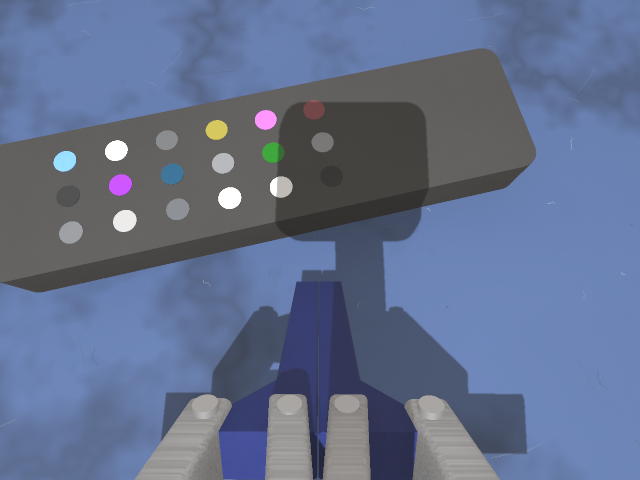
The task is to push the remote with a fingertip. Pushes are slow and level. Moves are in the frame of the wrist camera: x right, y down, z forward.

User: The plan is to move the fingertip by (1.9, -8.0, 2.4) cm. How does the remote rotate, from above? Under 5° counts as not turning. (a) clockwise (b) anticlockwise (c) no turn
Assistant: b

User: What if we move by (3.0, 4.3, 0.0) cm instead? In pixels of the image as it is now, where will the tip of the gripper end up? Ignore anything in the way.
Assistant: (421, 442)
